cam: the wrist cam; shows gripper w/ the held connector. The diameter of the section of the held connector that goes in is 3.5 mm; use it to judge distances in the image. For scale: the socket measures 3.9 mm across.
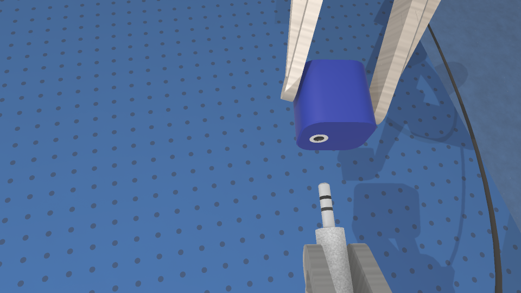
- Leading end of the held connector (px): (323, 183)
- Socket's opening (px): (318, 138)
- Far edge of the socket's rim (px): (319, 140)
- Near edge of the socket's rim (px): (318, 136)
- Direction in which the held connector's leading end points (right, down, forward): [-0.04, -0.91, 0.41]
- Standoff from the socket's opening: 19.3 mm
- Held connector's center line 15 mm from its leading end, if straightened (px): (329, 232)
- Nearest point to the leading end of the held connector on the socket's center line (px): (324, 190)
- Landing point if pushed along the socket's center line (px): (317, 129)

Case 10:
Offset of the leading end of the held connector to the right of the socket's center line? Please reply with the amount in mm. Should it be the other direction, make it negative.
-0.1

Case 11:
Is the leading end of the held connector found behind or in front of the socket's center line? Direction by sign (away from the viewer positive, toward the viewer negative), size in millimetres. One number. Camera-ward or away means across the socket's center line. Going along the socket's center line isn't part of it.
-7.5

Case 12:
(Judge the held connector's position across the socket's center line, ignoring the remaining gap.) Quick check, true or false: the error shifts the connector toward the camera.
True

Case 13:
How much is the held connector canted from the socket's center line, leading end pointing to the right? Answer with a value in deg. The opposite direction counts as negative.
-1
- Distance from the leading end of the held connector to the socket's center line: 7.5 mm
